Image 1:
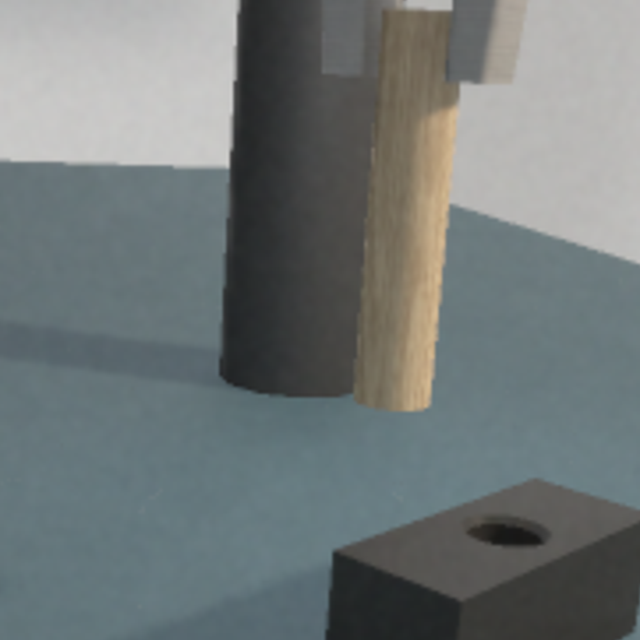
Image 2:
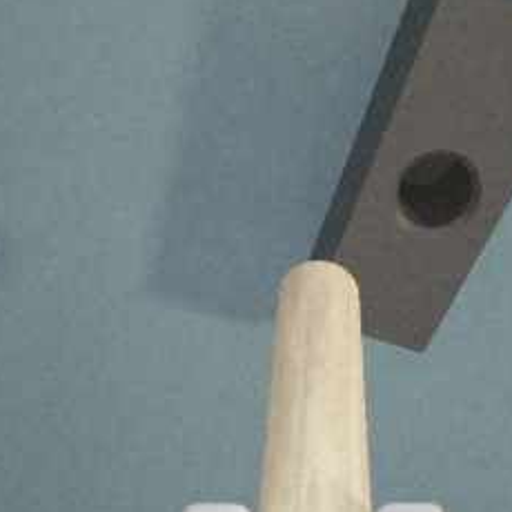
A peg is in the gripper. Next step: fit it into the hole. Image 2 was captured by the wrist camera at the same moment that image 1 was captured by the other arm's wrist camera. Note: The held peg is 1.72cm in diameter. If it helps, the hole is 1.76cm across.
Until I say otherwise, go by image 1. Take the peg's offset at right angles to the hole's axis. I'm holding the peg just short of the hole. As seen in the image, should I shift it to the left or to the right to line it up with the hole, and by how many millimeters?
To the right, 29.0 mm
